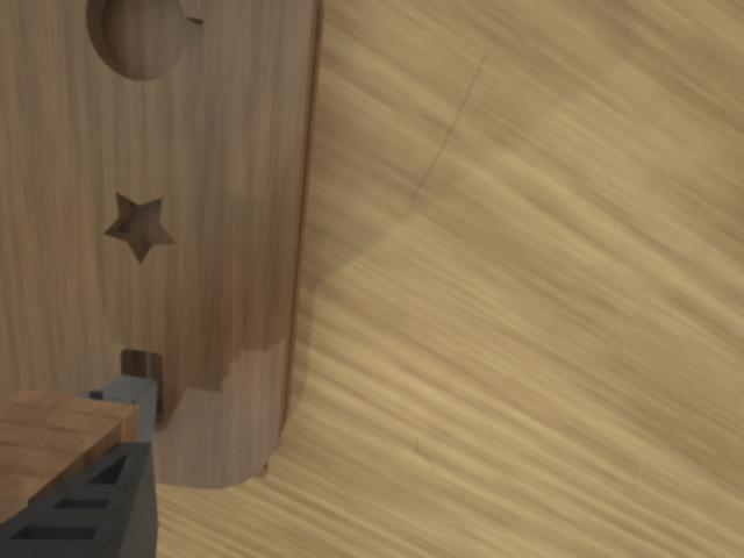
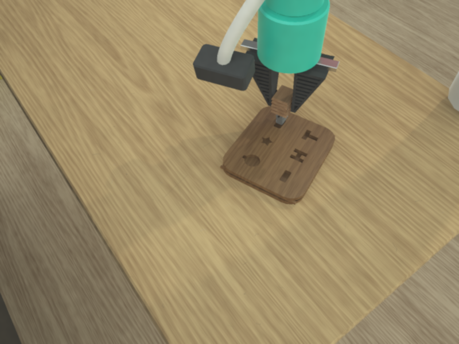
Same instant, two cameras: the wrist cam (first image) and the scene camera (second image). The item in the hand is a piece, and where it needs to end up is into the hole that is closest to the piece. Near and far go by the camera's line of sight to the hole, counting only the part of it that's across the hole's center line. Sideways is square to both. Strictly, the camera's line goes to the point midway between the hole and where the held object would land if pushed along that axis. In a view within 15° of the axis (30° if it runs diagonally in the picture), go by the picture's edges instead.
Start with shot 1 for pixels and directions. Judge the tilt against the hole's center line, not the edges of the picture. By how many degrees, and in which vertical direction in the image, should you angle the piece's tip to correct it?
3° up

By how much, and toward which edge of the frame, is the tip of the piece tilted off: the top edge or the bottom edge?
3° toward the bottom edge

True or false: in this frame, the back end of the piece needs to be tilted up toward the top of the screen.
False

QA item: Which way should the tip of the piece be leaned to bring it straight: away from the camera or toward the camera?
The tip should be leaned 7° toward the camera.

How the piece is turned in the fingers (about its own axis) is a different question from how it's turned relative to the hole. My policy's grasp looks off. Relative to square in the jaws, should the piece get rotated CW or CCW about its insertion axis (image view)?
CCW

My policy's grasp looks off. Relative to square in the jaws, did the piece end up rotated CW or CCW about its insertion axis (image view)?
CW

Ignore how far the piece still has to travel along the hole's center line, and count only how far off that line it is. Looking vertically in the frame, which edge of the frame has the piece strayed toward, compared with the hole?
The bottom edge

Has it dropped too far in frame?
Yes

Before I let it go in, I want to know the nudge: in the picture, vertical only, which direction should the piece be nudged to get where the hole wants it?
Up

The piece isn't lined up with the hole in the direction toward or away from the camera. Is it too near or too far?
Too far

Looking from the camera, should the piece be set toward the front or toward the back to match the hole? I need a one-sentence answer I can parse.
It should be set toward the front.

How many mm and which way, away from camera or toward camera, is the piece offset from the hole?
4.2 mm away from the camera.
